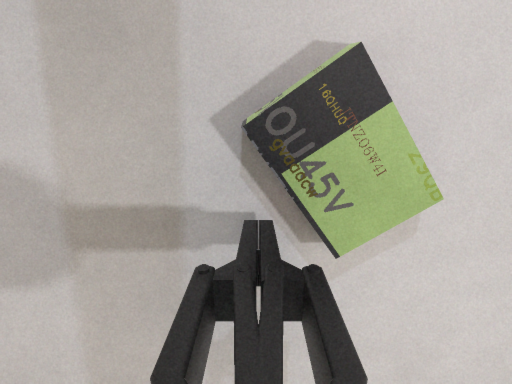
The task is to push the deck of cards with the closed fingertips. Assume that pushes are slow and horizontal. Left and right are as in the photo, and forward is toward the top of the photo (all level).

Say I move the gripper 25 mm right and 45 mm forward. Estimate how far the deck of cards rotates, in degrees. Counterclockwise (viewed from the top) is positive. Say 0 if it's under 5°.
-29

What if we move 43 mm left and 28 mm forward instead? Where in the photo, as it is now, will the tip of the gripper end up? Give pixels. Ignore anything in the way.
(171, 187)
